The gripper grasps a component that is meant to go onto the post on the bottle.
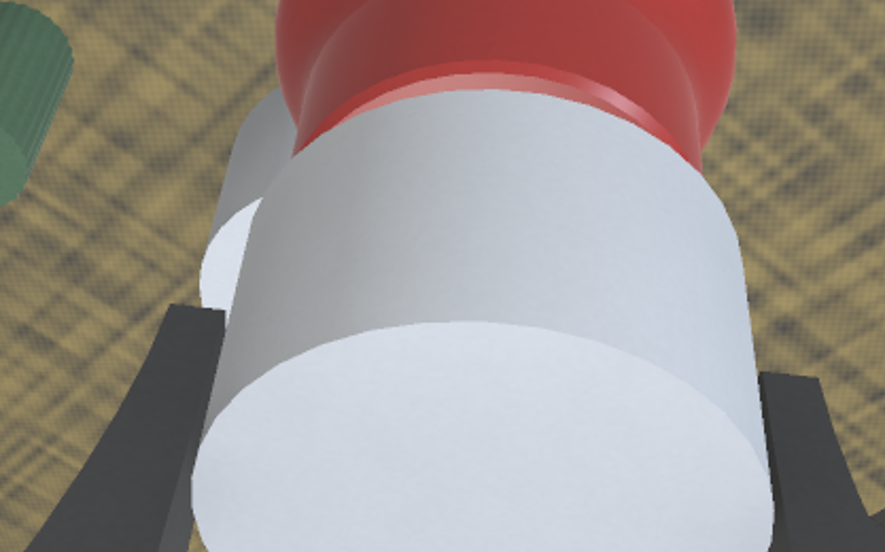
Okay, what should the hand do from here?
Shift the component 0.5 mm away from the viewer. Then slide it straight on.
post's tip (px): [491, 239]
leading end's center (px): [490, 287]
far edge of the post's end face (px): [483, 377]
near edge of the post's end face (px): [501, 73]
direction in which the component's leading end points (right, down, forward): [0.09, -0.66, 0.75]
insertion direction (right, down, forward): [0.09, -0.66, 0.75]
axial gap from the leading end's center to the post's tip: 7.7 mm
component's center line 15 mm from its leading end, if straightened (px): [483, 401]
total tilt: 0°
